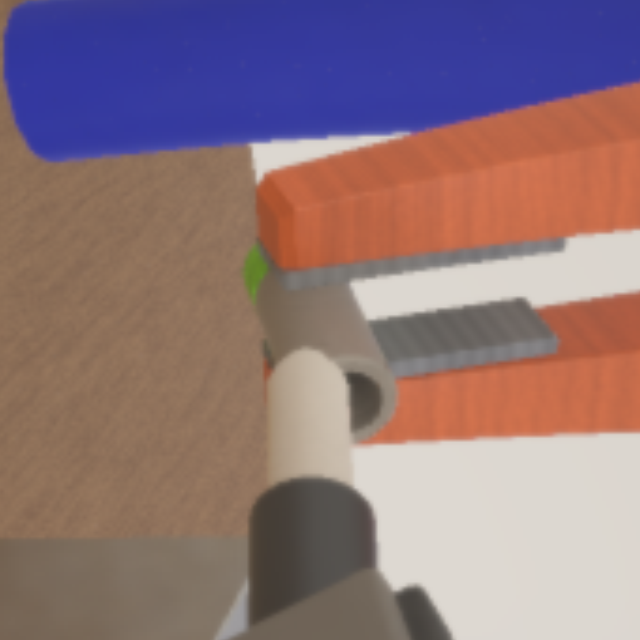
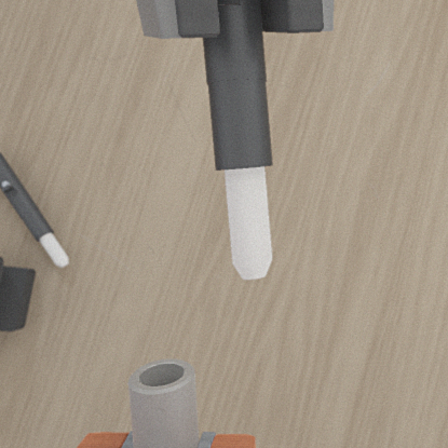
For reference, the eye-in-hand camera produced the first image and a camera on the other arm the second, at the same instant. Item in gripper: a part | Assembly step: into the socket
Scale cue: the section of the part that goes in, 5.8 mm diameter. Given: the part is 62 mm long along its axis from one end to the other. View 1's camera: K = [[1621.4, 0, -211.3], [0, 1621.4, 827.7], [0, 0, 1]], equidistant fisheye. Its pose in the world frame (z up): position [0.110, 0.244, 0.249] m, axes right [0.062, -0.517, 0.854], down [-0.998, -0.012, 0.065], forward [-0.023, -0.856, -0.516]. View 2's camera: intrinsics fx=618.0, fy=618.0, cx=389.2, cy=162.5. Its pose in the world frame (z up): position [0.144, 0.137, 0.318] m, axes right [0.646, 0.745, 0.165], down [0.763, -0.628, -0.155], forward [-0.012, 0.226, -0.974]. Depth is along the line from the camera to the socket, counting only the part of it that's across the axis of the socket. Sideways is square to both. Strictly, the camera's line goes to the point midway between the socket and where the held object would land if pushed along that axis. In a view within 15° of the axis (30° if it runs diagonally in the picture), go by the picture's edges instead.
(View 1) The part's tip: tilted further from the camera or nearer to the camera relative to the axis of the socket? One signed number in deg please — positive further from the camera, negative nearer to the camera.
-2

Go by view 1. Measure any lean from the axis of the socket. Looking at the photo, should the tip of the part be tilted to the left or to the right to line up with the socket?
To the left.

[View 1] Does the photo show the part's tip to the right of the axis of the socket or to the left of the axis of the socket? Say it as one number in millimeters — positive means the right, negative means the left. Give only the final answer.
-2

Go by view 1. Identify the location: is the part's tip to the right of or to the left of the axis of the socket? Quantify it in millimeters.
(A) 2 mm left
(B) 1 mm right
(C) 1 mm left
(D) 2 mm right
A

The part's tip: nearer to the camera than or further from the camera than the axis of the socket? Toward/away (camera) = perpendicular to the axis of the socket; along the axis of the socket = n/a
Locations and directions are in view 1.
Nearer

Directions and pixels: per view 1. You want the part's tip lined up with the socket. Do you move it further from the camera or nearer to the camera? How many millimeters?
Further, 14 mm
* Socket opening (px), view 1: (347, 404)
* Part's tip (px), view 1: (306, 367)
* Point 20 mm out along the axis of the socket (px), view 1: (406, 555)
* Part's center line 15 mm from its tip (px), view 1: (311, 509)
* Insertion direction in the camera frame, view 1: [0.03, -0.75, 0.66]
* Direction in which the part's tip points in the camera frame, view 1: [0.20, -0.81, 0.55]
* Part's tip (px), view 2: (253, 276)
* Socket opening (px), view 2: (161, 373)
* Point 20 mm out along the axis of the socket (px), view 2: (152, 242)
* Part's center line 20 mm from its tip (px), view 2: (242, 143)
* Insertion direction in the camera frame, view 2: [-0.01, 0.98, 0.21]
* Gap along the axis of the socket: 13 mm
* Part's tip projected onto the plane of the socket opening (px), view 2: (256, 353)
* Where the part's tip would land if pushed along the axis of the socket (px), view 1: (271, 282)
